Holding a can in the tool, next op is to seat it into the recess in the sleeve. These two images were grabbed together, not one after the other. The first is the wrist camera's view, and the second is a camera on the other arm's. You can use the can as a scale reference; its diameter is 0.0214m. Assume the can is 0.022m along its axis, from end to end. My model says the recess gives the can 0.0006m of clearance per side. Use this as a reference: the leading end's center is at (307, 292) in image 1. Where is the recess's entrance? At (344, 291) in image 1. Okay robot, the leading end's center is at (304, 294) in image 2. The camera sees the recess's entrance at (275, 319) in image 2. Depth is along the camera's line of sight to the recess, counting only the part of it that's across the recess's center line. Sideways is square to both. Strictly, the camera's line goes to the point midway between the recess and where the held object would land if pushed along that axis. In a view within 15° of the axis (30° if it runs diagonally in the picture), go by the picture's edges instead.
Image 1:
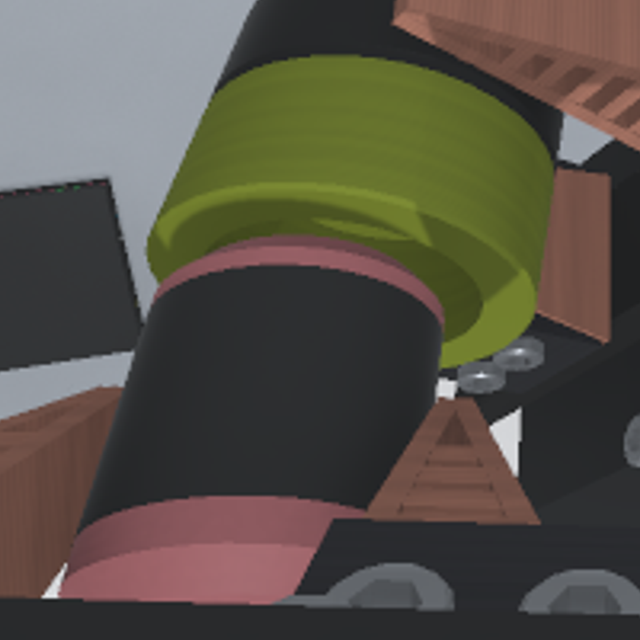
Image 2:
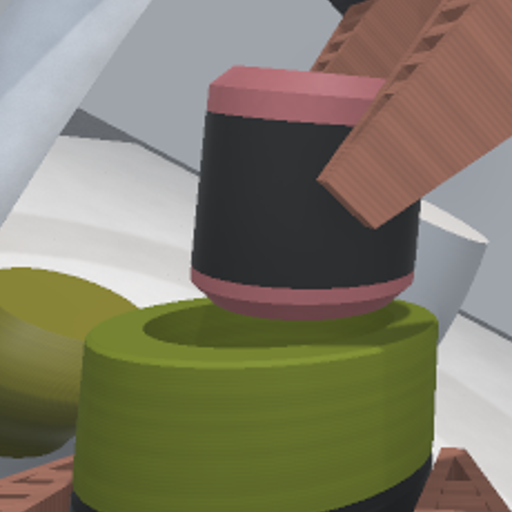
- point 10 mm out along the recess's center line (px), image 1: (307, 420)
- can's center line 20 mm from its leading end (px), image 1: (244, 590)
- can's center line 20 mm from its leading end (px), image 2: (323, 98)
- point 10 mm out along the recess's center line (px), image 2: (282, 214)
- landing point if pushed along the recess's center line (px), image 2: (303, 312)
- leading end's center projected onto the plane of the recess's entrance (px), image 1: (314, 270)

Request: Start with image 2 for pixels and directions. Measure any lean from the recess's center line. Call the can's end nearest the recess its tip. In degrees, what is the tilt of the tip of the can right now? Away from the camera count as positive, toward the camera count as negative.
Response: +5°

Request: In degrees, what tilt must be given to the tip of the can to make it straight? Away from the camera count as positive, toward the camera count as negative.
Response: -5°

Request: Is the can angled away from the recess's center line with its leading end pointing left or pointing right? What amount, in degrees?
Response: left, 2 deg

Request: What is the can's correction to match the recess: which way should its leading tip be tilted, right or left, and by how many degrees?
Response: Right, 2 degrees

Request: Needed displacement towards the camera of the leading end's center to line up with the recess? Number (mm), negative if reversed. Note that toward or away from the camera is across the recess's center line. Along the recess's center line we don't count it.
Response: 3

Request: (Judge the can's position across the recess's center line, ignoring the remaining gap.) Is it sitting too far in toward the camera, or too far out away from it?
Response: Too far out away from it

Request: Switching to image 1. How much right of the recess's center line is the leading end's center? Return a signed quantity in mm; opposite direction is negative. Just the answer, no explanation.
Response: -3

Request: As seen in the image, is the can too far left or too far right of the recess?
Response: Too far left
